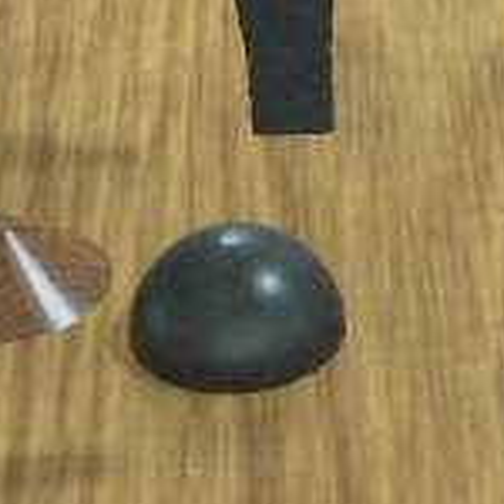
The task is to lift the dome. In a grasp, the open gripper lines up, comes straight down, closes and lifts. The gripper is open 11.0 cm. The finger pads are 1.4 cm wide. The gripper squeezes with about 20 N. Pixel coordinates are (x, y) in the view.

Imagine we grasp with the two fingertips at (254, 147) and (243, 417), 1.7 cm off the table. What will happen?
It slips out of the fingers as they lift.
